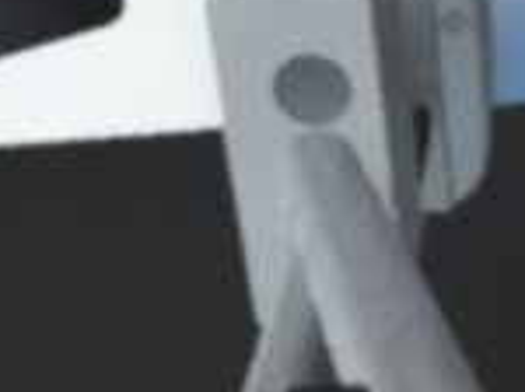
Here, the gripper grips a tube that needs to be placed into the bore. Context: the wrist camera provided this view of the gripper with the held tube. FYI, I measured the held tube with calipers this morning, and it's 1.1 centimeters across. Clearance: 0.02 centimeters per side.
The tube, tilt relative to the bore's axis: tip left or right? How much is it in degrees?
11 degrees left
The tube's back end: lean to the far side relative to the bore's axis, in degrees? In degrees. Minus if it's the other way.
-17
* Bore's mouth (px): [312, 91]
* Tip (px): [317, 170]
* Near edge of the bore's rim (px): [323, 56]
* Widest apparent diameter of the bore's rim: 82 px
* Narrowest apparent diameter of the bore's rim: 71 px
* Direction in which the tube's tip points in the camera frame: [-0.24, -0.28, 0.93]
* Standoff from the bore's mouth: 22.9 mm
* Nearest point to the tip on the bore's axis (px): [286, 170]
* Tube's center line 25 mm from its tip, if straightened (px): [287, 276]
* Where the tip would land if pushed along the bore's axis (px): [340, 91]
